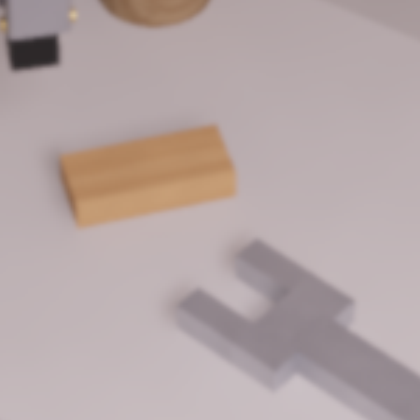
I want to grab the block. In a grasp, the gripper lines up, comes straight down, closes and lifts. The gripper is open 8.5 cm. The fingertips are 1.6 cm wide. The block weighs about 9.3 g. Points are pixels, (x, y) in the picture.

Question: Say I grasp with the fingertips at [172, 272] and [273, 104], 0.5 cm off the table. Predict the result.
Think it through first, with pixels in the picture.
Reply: Way in: clear.
The fingers overlap it by 0.8 cm from their tips.
They meet a corner or a slope.
That's too steep for friction to hold.
Answer: It slips out as the fingers close.
